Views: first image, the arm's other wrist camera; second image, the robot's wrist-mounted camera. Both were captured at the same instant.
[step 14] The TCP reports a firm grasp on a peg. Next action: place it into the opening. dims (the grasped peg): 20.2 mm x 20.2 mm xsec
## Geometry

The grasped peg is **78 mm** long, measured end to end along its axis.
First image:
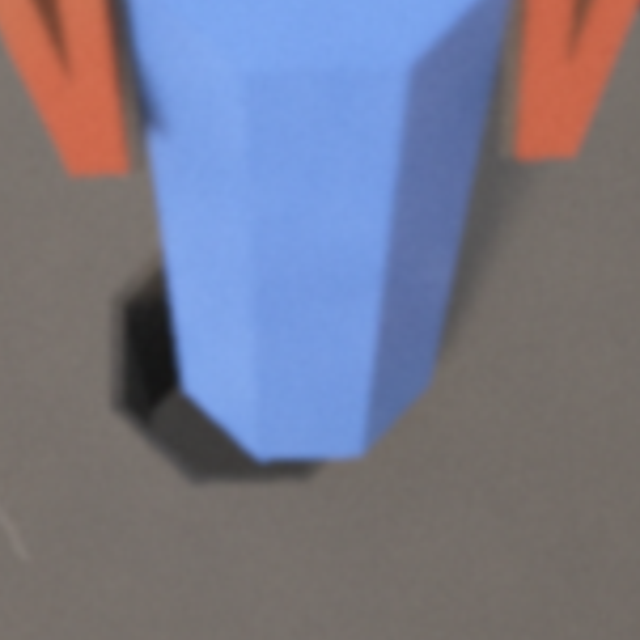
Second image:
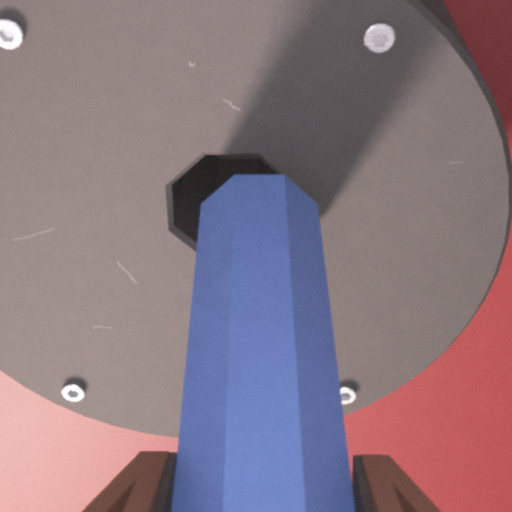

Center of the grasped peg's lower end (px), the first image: (305, 338)
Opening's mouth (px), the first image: (246, 347)
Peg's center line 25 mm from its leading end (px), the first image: (308, 235)
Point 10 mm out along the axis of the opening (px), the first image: (242, 311)
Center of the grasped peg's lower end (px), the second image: (259, 223)
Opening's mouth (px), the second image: (231, 209)
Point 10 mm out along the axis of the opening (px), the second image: (229, 242)
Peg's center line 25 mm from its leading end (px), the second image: (260, 317)
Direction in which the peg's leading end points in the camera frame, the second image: [-0.01, -0.57, 0.82]
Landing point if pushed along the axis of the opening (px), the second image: (259, 212)
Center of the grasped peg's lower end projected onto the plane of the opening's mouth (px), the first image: (305, 351)
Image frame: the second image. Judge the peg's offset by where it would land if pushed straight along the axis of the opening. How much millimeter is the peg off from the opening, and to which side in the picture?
5 mm to the right
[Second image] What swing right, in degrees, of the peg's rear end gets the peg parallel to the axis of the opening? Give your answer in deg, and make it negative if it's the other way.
-1
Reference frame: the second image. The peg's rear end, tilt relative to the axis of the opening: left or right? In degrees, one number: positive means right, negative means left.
1
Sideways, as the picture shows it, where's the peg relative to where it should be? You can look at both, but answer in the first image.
Too far right
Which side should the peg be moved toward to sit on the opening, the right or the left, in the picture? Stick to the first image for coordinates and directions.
left
